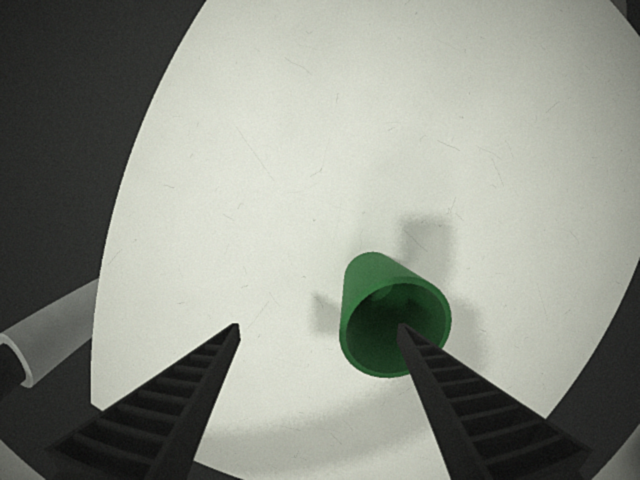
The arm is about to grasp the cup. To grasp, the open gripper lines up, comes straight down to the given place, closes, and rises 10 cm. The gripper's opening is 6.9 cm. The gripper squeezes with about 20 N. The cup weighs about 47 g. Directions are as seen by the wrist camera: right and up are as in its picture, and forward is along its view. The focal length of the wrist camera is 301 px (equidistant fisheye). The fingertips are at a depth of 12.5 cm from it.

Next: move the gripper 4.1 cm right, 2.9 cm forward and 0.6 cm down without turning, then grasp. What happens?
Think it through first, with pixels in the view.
Open fingertips: (331, 327) and (452, 322)
Their height above the table: 8.1 cm
Way in: clear.
The fingers overlap it by 0.6 cm from their tips.
Width at the pads: 6.1 cm
Once gripped, the pads press on it head-on.
Weight: about 47 g
Center of mass: (381, 299), 0.1 cm horizontally from the middle of where it's gripped
The pads can hold that.
Answer: It's held firmly, and lifts cleanly.

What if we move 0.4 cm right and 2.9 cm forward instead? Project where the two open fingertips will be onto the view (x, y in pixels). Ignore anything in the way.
(261, 316) and (391, 315)

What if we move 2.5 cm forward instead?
(252, 317) and (385, 318)

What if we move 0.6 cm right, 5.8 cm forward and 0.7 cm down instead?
(273, 316) and (383, 315)

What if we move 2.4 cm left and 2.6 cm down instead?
(196, 379) and (341, 387)
